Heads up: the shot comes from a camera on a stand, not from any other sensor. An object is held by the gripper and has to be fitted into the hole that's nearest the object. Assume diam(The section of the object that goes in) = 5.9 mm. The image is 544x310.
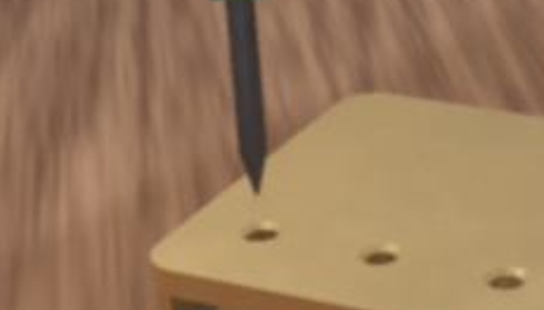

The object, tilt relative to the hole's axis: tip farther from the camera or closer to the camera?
Closer
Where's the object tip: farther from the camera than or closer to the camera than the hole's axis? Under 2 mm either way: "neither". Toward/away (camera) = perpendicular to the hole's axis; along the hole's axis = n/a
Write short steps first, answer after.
Tip at [257, 194], hole at [261, 231]
Gap along the axis ≈ 8.2 mm
Pushed straight in, it lands at [261, 230]
Its miss has a component of 0.3 px farther from the camera
Scale that way ≈ 2.32 px/mm
Offset = 0.3 / 2.32 = 0.1 mm
Final answer: neither
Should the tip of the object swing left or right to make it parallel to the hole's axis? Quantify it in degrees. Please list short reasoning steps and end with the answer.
Tip at [257, 194]
30 mm back along its center line: [243, 44]
If it were straight, that would be at [241, 55]
The difference has a component of 3.6 px right
At about 5.21 px/mm, that's 3.6 / 5.21 = 0.7 mm
Its top leans asin(0.7 / 30) = 1° that way, so its tip points left
Final answer: 1° right
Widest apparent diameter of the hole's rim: 32 px
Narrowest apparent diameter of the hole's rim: 14 px
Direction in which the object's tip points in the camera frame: [0.07, 0.99, 0.11]
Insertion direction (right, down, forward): [0.04, 0.92, 0.39]
